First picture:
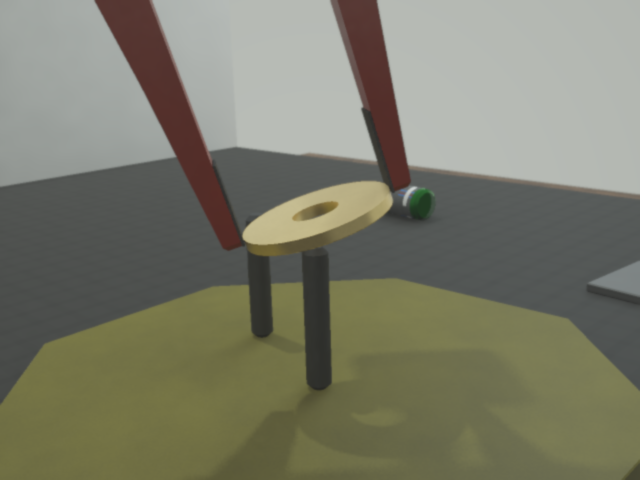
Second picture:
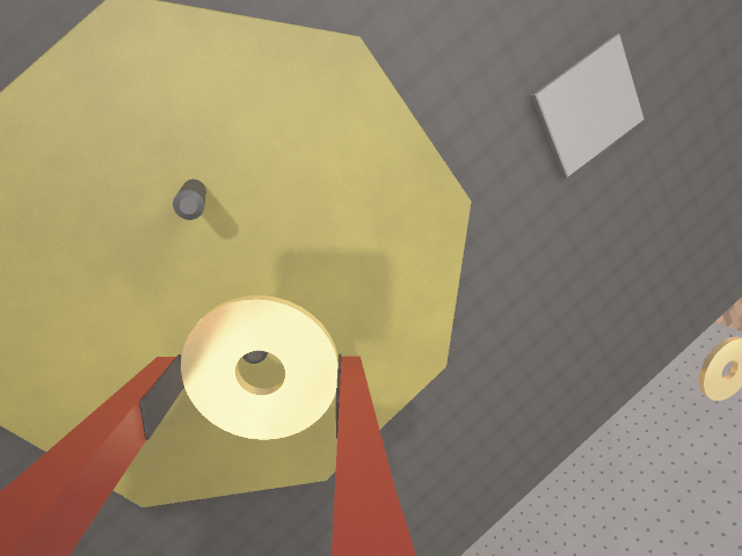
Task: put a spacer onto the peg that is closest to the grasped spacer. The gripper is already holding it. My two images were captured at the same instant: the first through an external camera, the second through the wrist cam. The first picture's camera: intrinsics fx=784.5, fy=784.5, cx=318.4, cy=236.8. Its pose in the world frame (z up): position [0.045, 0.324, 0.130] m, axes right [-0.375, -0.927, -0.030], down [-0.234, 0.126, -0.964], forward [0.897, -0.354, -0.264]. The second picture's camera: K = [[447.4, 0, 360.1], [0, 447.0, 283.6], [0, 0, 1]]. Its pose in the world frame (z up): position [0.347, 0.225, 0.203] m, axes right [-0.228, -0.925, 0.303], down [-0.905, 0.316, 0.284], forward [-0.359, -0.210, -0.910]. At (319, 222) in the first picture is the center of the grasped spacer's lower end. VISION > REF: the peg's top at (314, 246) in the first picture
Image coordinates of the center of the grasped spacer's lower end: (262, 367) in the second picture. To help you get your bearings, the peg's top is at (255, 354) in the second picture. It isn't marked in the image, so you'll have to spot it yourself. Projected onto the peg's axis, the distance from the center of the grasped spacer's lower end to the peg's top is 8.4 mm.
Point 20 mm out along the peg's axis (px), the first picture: (312, 187)
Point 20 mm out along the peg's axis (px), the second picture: (261, 382)
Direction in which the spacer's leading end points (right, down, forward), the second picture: [-0.02, -0.30, 0.95]
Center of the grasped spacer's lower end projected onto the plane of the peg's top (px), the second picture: (260, 356)
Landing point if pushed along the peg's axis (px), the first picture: (319, 247)
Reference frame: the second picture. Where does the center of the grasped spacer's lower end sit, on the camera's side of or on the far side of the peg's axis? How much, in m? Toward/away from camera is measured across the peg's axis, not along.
0.0011 m to the far side
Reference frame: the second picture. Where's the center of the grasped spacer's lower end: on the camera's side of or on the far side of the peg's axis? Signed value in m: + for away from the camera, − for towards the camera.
0.0011
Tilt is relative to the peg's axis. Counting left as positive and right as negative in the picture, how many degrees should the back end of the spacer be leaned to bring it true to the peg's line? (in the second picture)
-16.5°
